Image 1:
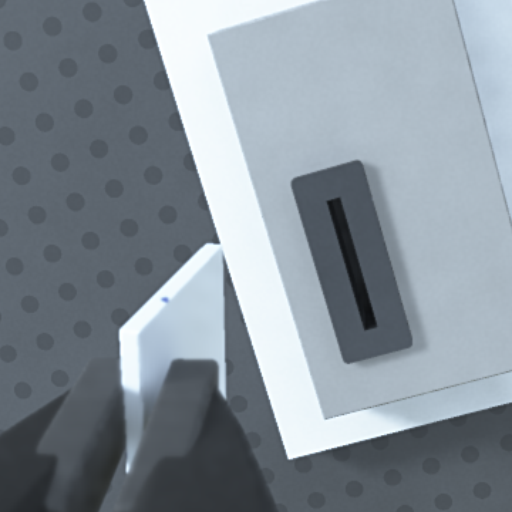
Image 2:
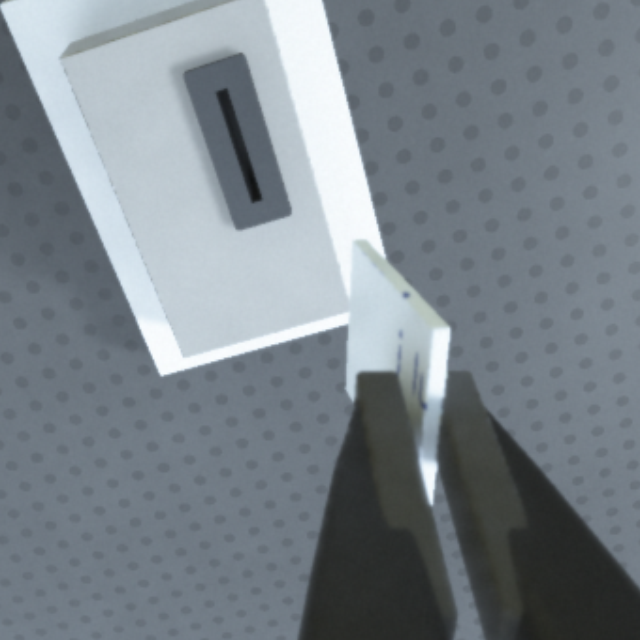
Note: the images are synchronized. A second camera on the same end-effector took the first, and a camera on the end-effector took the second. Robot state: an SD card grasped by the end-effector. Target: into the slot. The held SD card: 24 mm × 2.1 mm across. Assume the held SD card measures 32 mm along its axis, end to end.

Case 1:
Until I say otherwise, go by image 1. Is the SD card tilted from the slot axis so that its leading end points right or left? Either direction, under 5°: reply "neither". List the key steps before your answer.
Leading end at [216, 333]
30 mm back along its center line: [140, 430]
If it were straight, that would be at [184, 412]
The difference has a component of 45.6 px left
At about 9.35 px/mm, that's 45.6 / 9.35 = 4.9 mm
Its back end leans asin(4.9 / 30) = 9° that way, so its leading end points right
Answer: right
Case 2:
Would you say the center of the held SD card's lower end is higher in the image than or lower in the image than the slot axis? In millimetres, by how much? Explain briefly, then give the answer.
Leading end at [216, 333], slot at [352, 264]
Gap along the axis ≈ 64.8 mm
Pushed straight in, it lands at [258, 232]
Its miss has a component of 31.4 px up in the image
Scale that way ≈ 5.56 px/mm
Offset = 31.4 / 5.56 = 5.6 mm
Answer: 5.6 mm higher
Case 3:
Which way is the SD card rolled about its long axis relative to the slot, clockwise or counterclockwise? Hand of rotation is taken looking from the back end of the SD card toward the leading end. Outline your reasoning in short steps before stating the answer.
Across its leading end, its midline runs from [209, 333] to [224, 334]
Matched to the slot, that would run from [209, 335] to [224, 332]
So it's rolled about 17° clockwise
Answer: clockwise
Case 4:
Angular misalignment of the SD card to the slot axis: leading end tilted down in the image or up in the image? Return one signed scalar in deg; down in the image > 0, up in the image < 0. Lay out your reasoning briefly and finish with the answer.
Leading end at [216, 333]
30 mm back along its center line: [140, 430]
If it were straight, that would be at [184, 412]
The difference has a component of 20.6 px down in the image
At about 8.9 px/mm, that's 20.6 / 8.9 = 2.3 mm
Its back end leans asin(2.3 / 30) = 4° that way, so its leading end points up in the image
Answer: -4
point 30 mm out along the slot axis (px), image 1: [349, 308]
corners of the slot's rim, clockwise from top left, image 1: [326, 200], [340, 197], [378, 327], [364, 330]
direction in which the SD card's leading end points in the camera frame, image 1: [0.22, -0.32, 0.92]
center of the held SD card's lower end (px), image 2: [355, 316]
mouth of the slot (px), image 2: [240, 147]
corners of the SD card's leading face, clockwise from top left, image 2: [351, 239], [365, 238], [358, 387], [345, 388]
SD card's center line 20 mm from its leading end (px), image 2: [399, 376]
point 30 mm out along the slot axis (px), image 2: [241, 199]
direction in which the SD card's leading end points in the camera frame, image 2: [-0.19, -0.47, 0.86]
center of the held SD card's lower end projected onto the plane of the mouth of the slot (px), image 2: [318, 173]
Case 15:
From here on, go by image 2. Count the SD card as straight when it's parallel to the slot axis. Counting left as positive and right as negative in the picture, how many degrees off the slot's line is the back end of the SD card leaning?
-10°
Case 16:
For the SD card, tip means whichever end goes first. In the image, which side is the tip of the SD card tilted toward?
Left
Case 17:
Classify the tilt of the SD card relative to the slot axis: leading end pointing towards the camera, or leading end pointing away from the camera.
away
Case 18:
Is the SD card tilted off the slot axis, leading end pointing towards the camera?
no
